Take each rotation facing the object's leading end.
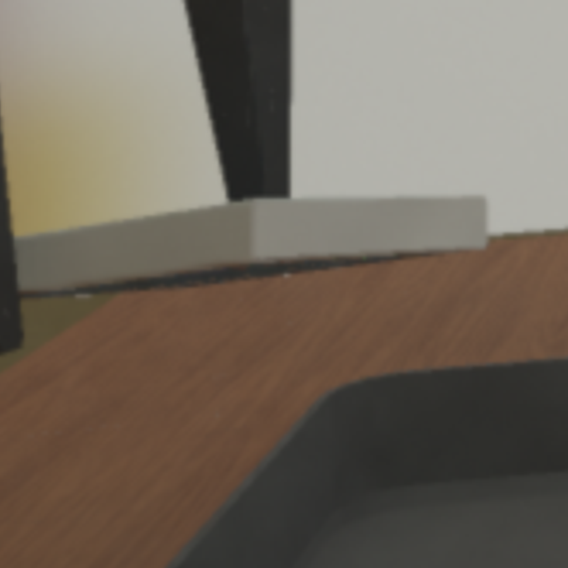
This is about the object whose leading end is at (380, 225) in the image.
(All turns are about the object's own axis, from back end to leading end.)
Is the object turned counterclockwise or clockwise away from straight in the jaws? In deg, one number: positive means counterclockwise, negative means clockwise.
-11.7

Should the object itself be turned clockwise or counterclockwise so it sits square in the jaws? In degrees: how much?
11.7 degrees counterclockwise
